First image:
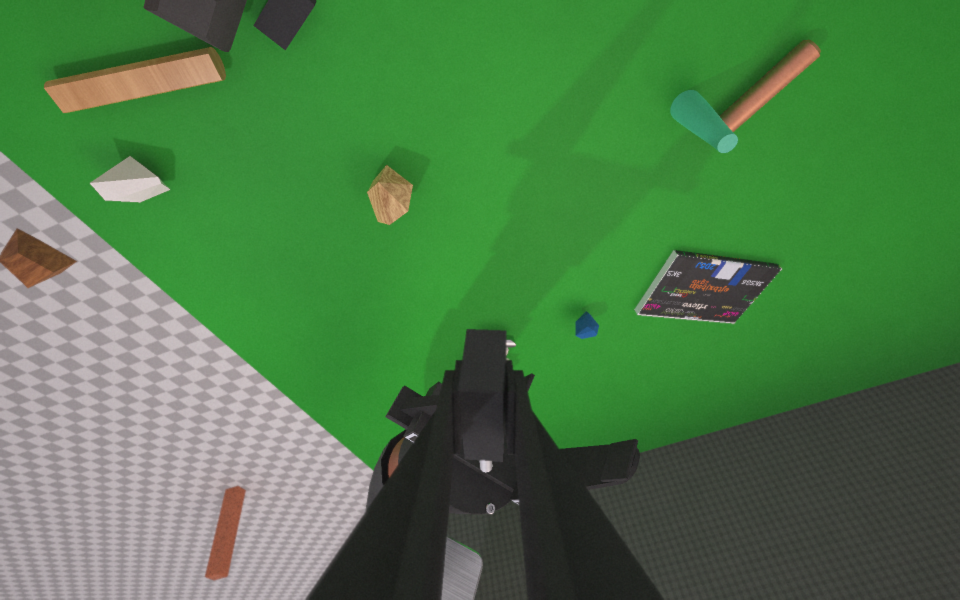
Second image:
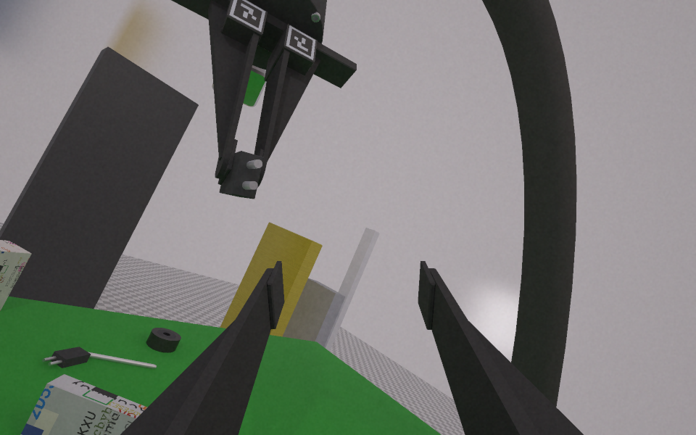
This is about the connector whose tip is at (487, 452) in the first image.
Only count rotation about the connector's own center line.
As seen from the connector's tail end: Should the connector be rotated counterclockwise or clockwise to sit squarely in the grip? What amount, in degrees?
Counterclockwise, 4.5°
